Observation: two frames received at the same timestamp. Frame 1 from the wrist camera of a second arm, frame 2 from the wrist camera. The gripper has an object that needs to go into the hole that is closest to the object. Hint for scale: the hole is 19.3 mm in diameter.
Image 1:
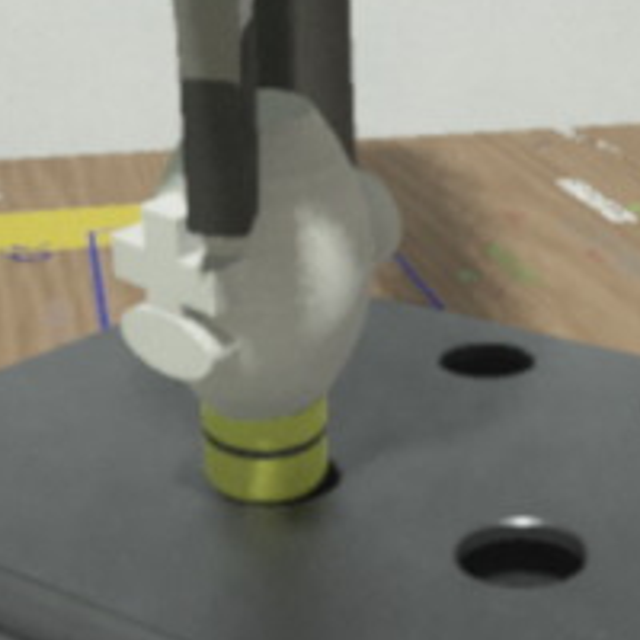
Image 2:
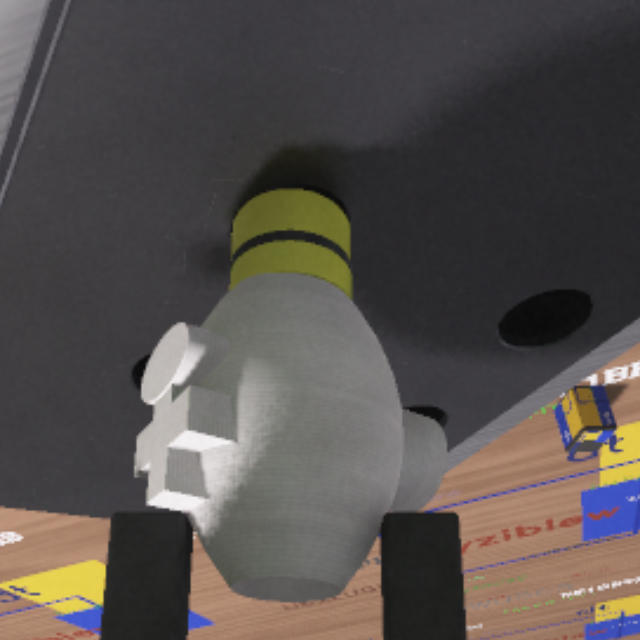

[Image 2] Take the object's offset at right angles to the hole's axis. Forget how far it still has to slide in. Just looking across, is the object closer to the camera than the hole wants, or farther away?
closer
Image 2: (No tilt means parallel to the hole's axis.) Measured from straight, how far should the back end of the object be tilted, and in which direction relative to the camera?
4°, toward the camera
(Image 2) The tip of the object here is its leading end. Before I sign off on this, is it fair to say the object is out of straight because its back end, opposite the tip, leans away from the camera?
Yes
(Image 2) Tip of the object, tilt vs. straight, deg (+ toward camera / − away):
4°
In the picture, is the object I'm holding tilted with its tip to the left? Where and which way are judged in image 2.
No
